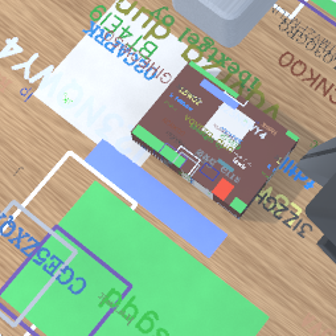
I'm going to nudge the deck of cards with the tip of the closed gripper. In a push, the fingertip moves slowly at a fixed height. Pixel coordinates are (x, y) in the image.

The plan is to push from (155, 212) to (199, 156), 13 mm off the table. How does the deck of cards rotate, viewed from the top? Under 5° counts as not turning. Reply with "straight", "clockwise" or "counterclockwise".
straight
